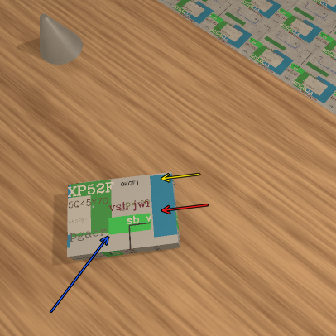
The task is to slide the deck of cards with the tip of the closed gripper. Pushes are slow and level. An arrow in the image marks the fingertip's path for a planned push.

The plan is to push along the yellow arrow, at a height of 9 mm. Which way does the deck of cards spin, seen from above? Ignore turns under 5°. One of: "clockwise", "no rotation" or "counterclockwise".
counterclockwise
